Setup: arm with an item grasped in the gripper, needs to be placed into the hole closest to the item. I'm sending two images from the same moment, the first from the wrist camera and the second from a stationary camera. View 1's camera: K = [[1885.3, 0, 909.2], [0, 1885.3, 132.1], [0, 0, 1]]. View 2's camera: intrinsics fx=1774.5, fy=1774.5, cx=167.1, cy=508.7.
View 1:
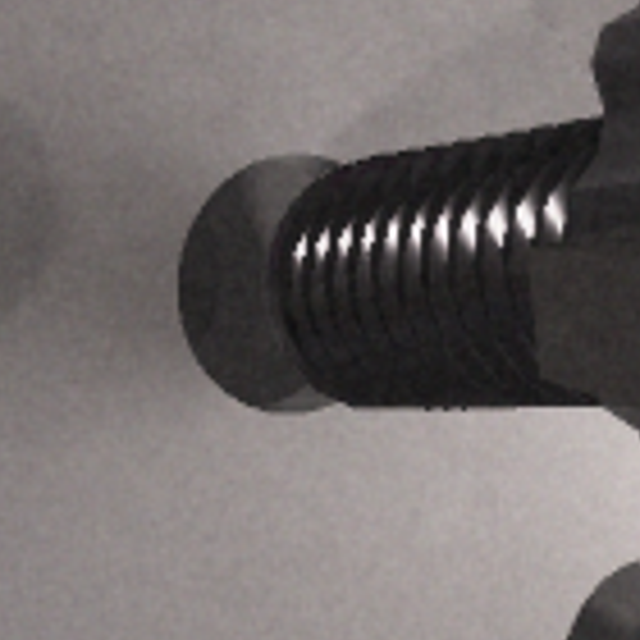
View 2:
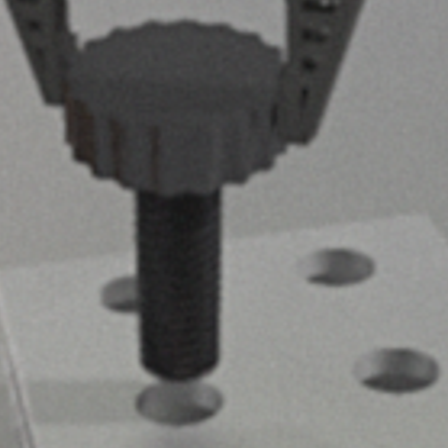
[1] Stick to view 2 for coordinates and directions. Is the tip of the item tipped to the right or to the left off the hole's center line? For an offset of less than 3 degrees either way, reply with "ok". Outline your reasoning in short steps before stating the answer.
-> Tip at [179, 360]
50 mm back along its center line: [178, 174]
If it were straight, that would be at [170, 163]
The difference has a component of 6.7 px to the right
At about 4.61 px/mm, that's 6.7 / 4.61 = 1.5 mm
Its back end leans asin(1.5 / 50) = 2° that way, so its tip points to the left
Answer: ok
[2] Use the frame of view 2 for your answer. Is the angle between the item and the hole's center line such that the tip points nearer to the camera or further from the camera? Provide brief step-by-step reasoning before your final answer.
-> Tip at [179, 360]
50 mm back along its center line: [178, 174]
If it were straight, that would be at [170, 163]
The difference has a component of 9.5 px nearer to the camera
At about 2.01 px/mm, that's 9.5 / 2.01 = 4.7 mm
Its back end leans asin(4.7 / 50) = 5° that way, so its tip points further from the camera
Answer: Further
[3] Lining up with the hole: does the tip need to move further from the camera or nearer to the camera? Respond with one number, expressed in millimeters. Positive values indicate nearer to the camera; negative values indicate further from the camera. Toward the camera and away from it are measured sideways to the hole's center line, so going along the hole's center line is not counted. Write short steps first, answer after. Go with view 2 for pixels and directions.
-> View 2: tip at [179, 360], hole at [179, 401]
View 1: tip at [375, 282], hole at [298, 283]
Let g be the gap along the axis, d the offset away from view 2's camera, and s the offset to the right in view 2
s ≈ 0.5 mm
In view 2 it looks 9.7 mm out along the axis: 0.84 g + 0.54 d = 9.7
In view 1 it looks -0.2 mm across the axis (down is positive): 0.8 d + 0.6 s = -0.2
Solving: g = 11.9 mm, d = -0.6 mm
Answer: -0.6
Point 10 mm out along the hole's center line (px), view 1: [370, 284]
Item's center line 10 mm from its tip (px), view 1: [445, 276]
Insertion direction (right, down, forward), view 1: [-0.77, 0.04, 0.64]
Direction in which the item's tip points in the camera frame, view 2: [0.01, 0.75, 0.66]
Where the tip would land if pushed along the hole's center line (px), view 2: [181, 403]
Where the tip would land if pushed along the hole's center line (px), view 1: [290, 280]
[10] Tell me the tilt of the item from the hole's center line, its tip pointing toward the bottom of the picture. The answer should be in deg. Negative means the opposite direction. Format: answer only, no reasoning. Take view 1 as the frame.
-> 3
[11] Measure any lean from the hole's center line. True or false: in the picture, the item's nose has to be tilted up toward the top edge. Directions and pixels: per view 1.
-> True
